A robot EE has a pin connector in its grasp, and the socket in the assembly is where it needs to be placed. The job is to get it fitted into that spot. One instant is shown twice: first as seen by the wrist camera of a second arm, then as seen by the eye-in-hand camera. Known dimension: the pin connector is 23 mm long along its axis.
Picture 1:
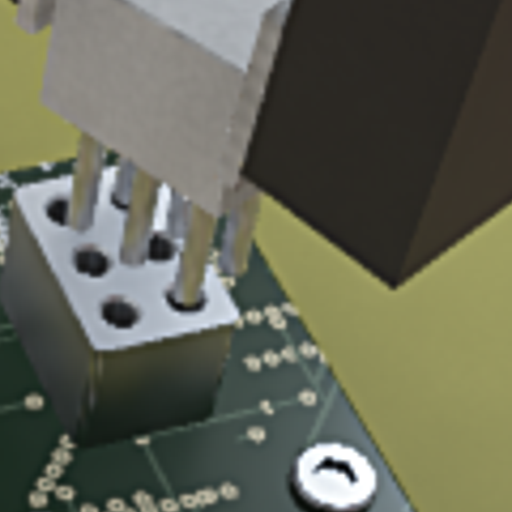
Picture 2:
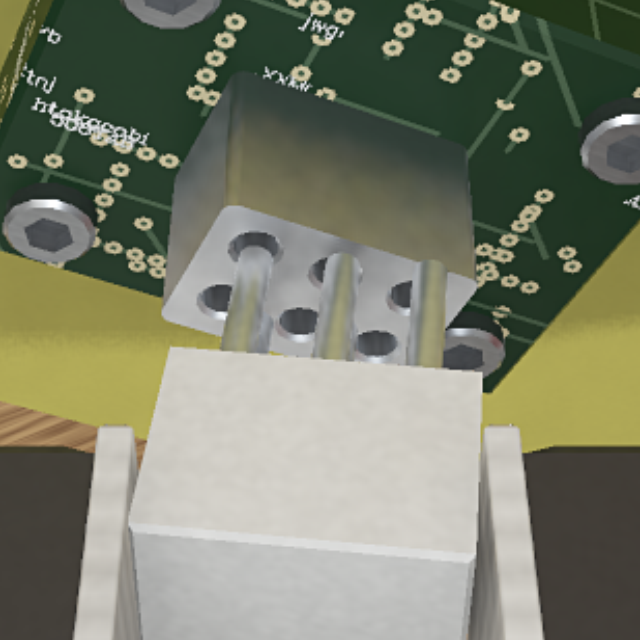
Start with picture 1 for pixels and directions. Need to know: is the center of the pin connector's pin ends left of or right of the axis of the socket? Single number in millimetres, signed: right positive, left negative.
2.0

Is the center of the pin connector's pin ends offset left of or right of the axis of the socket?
Right

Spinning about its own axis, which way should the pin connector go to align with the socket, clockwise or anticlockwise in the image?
It should go clockwise.

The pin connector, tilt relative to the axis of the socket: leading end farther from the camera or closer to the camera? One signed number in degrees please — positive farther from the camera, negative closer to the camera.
-8

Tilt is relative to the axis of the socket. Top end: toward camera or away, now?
away
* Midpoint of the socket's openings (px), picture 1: [124, 252]
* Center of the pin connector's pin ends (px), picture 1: [155, 244]
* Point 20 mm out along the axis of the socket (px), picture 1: [166, 56]
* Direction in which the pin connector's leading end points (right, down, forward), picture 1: [-0.06, 0.79, 0.61]
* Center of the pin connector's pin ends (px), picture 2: [342, 297]
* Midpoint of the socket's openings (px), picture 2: [317, 300]
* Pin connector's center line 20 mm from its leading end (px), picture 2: [304, 574]
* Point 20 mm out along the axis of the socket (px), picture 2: [313, 599]
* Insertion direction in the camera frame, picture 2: [0.01, -0.71, 0.70]
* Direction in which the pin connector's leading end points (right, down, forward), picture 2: [0.11, -0.62, 0.77]
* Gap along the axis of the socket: 1.1 mm
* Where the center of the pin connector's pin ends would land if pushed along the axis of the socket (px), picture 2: [342, 284]
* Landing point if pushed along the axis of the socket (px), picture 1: [152, 254]
